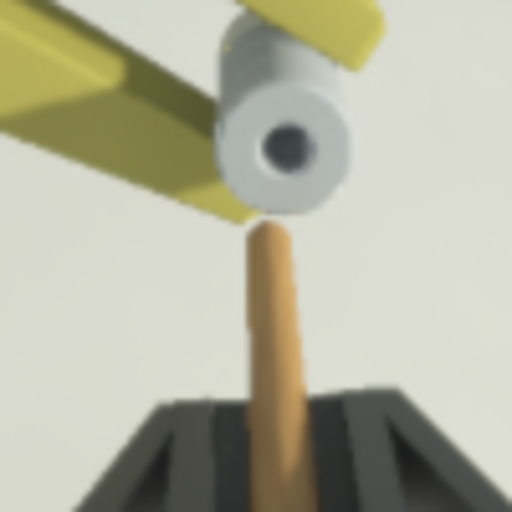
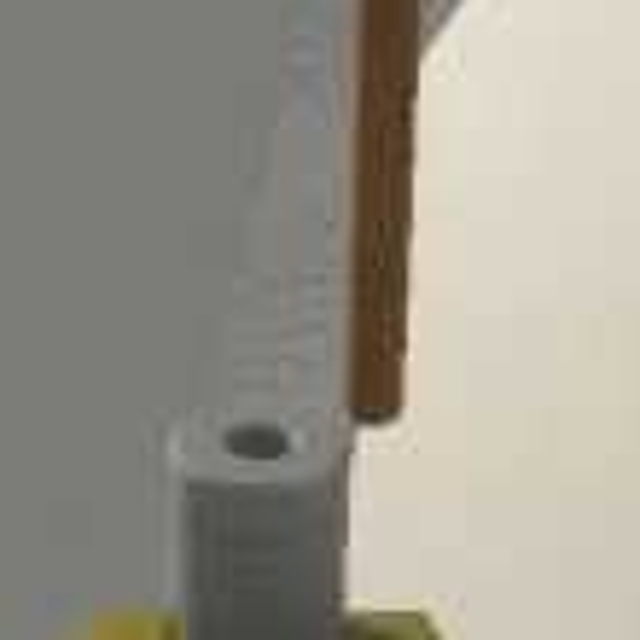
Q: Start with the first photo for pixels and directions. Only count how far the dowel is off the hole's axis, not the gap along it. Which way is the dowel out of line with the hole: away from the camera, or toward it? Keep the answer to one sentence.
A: It is out of line away from the camera.

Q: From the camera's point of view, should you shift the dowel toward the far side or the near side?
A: The near side

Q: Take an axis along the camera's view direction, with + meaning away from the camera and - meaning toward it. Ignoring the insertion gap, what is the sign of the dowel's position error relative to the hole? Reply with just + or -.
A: +

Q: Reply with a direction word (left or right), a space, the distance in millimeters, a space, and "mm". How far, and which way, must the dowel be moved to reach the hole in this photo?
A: right 2.3 mm
